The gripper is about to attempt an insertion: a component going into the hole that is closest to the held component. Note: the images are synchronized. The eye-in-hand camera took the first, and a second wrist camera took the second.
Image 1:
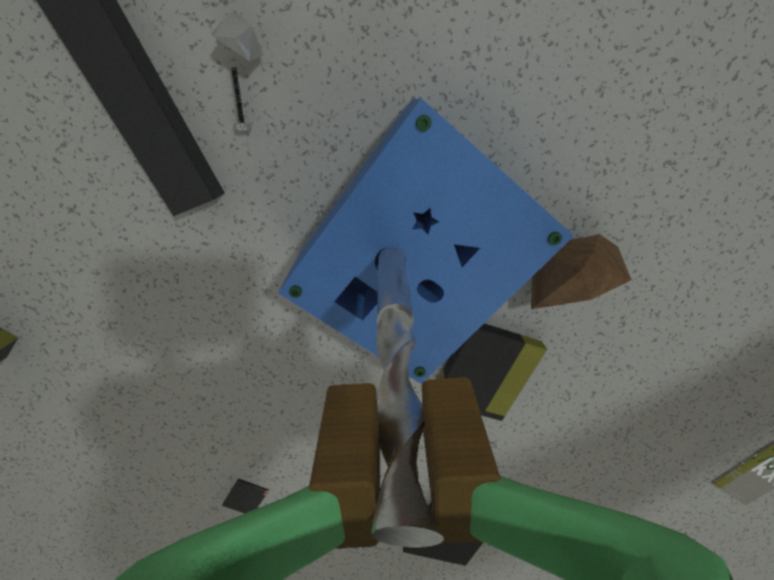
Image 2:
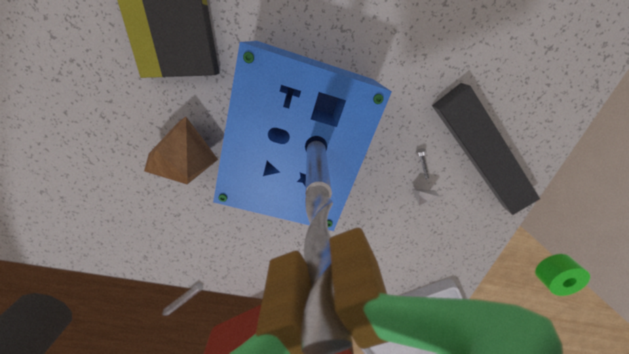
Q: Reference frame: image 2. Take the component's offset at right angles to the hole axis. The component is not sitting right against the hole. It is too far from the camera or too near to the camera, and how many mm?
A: Too far from the camera, by 1.7 mm.
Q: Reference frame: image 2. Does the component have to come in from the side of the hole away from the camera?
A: Yes
